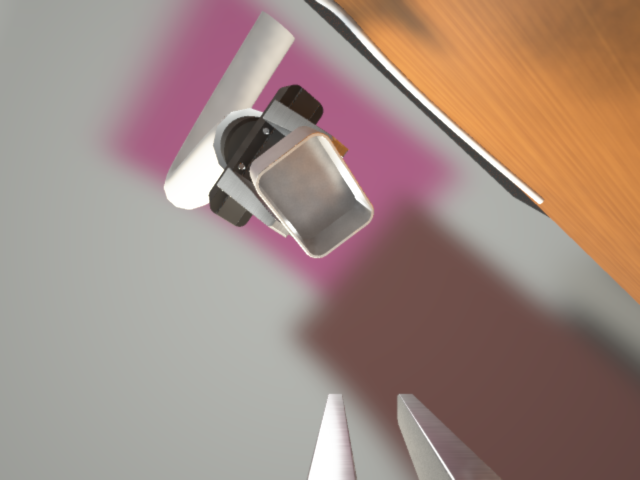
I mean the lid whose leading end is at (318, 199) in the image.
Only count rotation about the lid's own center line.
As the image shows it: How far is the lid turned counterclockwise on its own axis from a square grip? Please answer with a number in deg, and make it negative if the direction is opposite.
-17.1
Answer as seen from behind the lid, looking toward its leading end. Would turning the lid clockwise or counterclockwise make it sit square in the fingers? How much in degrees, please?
17.1 degrees clockwise
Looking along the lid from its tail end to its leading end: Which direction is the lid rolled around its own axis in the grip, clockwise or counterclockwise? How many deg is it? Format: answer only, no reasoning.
17.1 degrees counterclockwise
